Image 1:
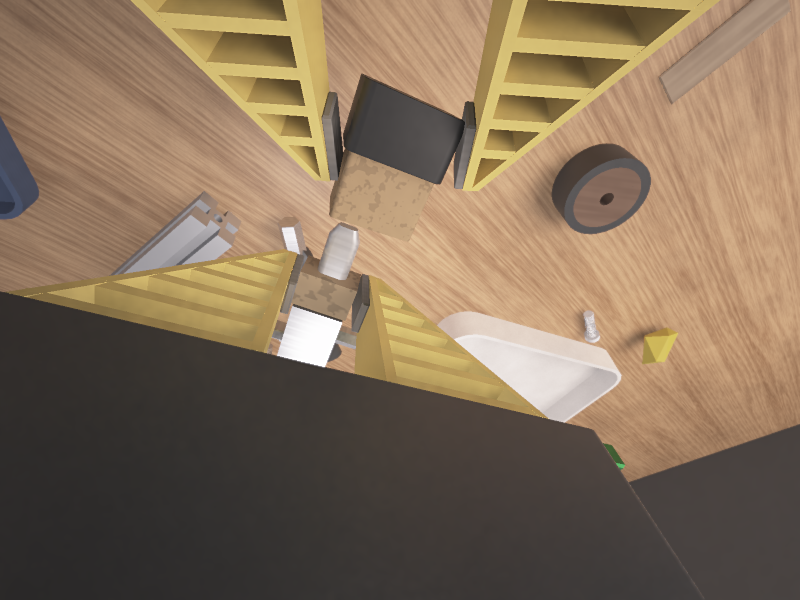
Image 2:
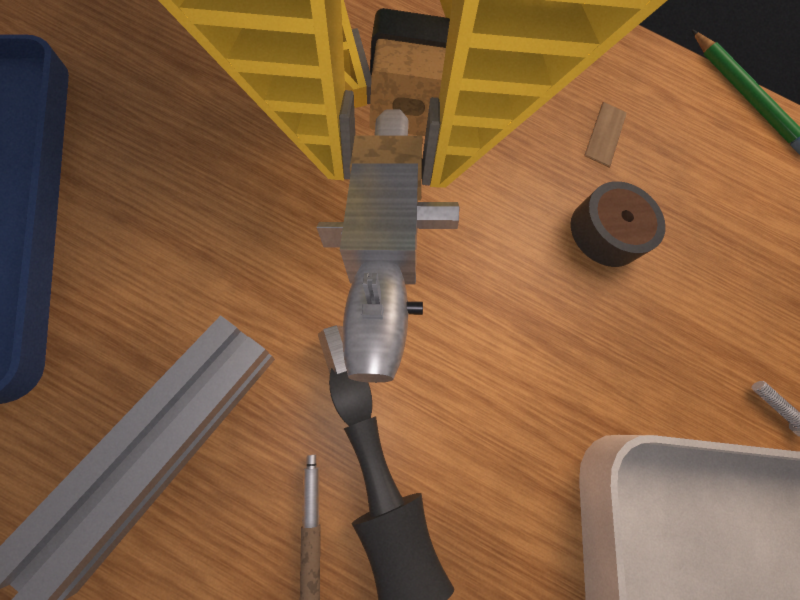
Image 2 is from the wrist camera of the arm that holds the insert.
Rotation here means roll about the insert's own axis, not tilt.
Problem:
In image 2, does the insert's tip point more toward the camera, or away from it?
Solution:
away
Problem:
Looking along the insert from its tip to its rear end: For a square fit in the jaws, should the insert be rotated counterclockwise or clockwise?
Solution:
counterclockwise
